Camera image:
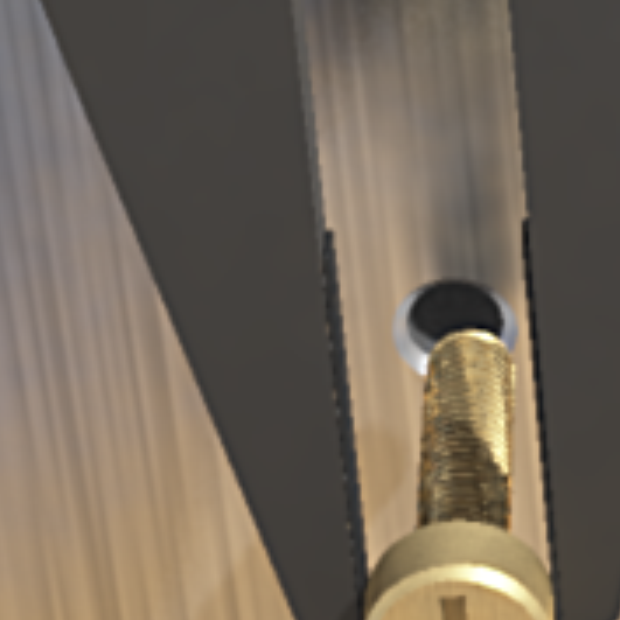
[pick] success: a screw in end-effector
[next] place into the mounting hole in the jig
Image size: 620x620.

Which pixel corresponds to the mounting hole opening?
[455, 330]
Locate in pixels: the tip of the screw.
[470, 368]
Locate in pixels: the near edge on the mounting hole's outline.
[456, 289]
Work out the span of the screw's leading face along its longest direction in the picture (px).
88 px
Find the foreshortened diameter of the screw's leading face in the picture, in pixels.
75 px
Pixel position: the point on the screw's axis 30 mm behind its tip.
[462, 553]
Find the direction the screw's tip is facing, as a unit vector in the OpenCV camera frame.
[-0.06, -0.47, 0.88]
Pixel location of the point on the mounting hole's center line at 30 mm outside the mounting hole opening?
[447, 530]
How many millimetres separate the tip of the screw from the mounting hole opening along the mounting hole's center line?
7.0 mm
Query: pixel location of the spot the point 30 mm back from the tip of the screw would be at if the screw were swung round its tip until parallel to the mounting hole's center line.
[464, 573]
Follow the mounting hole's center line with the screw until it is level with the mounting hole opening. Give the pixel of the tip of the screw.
[471, 323]
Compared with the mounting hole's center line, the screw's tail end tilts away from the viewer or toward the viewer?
toward
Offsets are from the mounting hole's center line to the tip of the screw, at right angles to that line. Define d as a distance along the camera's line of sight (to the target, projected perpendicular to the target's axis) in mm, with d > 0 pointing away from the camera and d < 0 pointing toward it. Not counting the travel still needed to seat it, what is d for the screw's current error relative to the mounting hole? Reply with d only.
-0.8
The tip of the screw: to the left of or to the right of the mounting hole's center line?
right
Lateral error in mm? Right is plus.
1.5 mm
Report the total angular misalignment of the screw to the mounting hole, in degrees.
4°
